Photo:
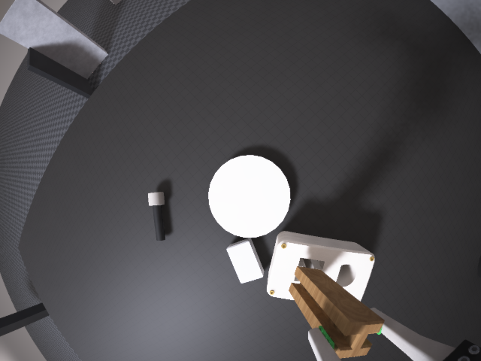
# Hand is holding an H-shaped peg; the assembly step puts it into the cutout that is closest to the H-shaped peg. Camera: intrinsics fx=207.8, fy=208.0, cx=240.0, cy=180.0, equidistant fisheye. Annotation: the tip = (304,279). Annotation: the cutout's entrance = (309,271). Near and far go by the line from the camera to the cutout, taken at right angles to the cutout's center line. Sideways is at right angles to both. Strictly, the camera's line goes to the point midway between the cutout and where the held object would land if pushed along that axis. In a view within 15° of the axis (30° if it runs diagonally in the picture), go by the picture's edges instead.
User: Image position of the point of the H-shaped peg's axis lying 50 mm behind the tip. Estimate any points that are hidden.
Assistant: (329,307)
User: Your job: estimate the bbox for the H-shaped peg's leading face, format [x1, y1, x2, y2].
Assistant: [290, 267, 317, 291]
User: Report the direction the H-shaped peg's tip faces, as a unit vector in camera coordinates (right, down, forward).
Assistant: [-0.04, 0.07, 1.00]
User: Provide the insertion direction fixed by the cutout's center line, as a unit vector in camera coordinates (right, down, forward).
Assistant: [0.17, 0.05, 0.98]
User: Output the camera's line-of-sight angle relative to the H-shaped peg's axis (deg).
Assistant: 30.7°
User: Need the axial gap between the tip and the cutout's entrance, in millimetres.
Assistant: 12.8 mm
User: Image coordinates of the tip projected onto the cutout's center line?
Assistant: (311,276)
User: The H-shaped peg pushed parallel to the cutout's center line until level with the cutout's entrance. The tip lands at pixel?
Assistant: (302,274)
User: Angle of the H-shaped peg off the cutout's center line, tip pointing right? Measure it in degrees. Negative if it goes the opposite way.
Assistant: -11.6
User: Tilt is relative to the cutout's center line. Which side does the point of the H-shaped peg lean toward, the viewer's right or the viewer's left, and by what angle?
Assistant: The viewer's left, 11.6°
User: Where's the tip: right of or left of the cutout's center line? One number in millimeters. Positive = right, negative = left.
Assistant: -6.5
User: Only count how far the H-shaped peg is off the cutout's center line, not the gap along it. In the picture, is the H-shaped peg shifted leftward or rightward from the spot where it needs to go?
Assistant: It's shifted leftward.
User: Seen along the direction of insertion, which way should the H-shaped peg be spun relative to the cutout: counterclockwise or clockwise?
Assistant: It should be spun counterclockwise.
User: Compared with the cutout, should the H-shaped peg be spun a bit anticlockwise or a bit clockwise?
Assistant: anticlockwise
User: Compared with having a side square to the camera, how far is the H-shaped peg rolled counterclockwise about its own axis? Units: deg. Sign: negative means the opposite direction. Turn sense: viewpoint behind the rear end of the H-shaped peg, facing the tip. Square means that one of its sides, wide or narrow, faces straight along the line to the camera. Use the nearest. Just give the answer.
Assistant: 35.0
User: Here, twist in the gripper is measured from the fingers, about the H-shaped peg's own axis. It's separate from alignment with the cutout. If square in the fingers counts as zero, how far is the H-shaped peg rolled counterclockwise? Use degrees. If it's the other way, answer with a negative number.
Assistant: -21.5
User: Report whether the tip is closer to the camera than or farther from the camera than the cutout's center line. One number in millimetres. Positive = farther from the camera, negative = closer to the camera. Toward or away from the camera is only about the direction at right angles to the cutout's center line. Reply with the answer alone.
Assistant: 0.3
